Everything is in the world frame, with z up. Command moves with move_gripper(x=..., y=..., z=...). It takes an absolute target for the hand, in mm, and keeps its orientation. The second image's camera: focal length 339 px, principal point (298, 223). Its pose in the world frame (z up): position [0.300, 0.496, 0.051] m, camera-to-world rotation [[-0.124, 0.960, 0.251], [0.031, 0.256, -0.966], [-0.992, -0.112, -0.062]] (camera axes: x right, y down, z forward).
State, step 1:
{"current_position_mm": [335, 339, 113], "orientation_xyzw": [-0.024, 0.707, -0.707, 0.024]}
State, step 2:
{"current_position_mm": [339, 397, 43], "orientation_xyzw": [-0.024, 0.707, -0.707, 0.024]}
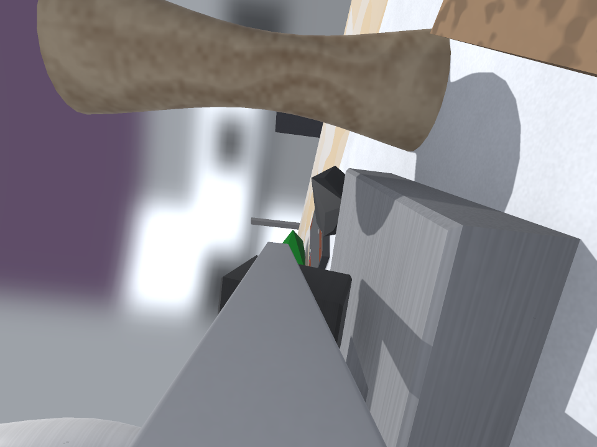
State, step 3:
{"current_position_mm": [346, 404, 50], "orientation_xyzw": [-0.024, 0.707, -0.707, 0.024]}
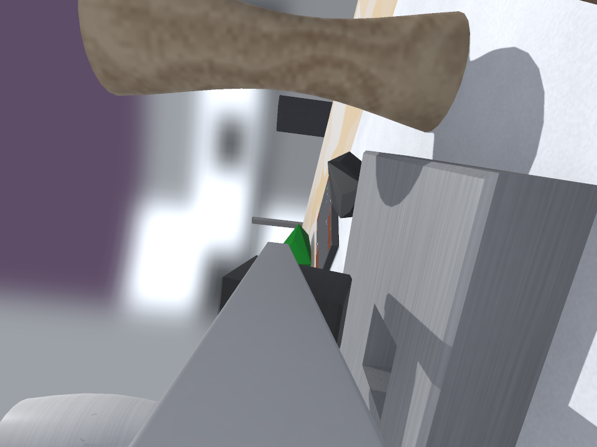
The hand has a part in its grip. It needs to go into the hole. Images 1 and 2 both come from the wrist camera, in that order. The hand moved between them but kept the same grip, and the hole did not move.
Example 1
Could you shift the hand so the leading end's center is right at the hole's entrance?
move_gripper(x=358, y=398, z=37)
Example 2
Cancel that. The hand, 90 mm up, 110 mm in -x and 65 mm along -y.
move_gripper(x=236, y=339, z=140)
